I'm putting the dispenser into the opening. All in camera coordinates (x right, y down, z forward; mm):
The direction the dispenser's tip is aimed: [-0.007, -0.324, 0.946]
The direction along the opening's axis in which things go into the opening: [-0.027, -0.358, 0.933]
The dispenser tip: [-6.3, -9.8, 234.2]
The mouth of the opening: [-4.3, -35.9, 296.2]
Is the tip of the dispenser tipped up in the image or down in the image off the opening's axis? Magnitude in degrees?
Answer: 2° down

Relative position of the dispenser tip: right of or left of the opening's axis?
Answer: left

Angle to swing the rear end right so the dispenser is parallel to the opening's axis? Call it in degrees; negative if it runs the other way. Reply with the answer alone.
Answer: 1

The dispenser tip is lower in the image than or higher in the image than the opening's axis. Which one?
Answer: lower
